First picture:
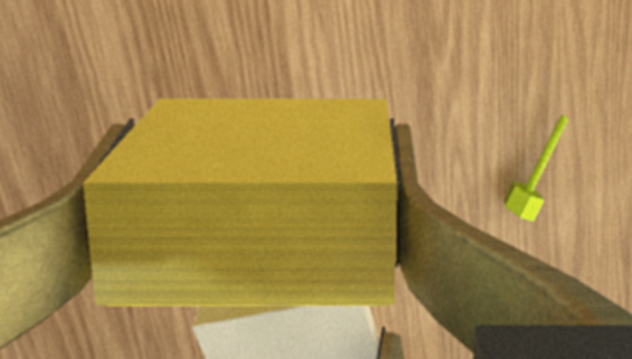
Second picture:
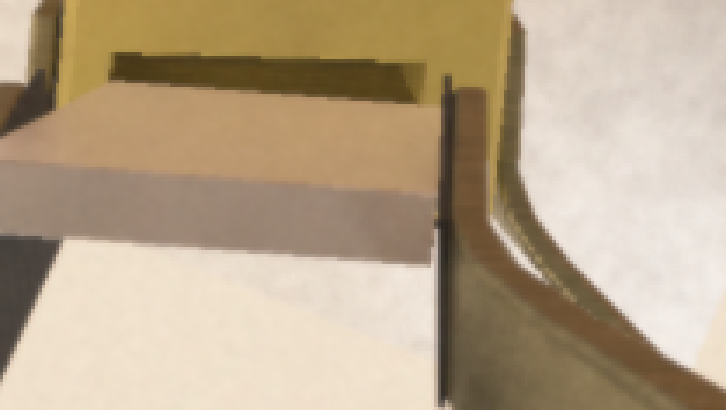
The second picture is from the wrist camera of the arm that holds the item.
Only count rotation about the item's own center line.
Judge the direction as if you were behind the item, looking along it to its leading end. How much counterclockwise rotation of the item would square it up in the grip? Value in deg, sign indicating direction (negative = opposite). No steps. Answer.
3.7
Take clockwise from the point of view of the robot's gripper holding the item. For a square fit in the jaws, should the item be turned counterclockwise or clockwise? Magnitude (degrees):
3.7° counterclockwise
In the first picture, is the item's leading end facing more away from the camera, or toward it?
Toward
